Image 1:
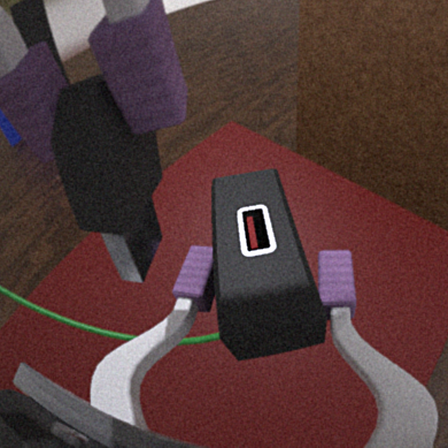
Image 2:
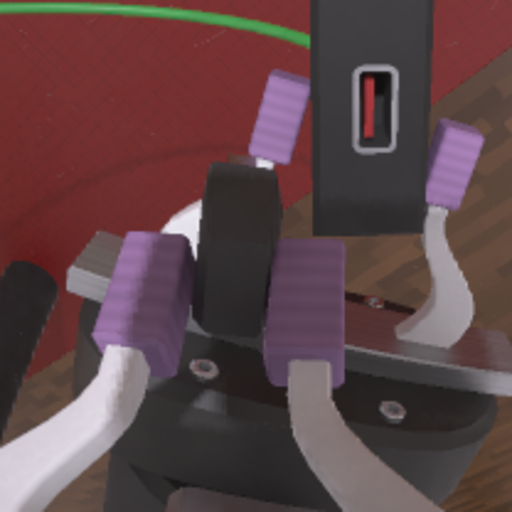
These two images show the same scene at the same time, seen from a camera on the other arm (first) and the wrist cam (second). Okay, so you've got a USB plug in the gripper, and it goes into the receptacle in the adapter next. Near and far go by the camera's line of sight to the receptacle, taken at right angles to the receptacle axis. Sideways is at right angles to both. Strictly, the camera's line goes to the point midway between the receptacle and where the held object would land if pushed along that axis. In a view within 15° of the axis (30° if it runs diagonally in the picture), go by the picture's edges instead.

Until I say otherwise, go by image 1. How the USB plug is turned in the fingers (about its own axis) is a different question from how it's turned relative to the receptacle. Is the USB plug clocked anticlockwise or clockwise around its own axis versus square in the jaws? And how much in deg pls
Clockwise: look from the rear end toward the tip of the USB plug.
Clockwise, 9°
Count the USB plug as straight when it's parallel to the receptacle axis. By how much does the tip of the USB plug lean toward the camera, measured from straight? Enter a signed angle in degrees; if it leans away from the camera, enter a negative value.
4°
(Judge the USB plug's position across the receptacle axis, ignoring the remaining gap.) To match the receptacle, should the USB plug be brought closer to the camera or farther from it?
Farther
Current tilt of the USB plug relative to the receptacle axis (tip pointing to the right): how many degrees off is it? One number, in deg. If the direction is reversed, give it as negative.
-8
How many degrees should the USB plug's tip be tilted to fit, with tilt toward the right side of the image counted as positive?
8°
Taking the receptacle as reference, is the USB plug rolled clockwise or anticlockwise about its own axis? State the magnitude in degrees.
Clockwise, 10°
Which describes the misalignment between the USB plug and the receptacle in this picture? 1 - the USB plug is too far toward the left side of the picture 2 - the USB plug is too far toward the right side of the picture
1
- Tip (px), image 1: [143, 257]
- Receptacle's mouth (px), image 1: [255, 228]
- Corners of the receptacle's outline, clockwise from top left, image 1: [241, 211], [262, 207], [271, 248], [247, 252]
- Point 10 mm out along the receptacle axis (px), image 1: [248, 194]
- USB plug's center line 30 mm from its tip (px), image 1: [100, 86]
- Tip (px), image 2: [237, 192]
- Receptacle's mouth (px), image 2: [375, 110]
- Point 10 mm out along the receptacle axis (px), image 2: [381, 131]
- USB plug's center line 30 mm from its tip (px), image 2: [235, 285]
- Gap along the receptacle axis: 8 mm
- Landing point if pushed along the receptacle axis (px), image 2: [243, 171]
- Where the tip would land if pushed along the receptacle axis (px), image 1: [160, 281]
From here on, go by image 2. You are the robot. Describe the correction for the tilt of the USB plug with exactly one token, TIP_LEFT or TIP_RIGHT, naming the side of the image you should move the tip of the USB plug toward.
TIP_RIGHT
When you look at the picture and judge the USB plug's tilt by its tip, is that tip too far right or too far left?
The tip is too far left.
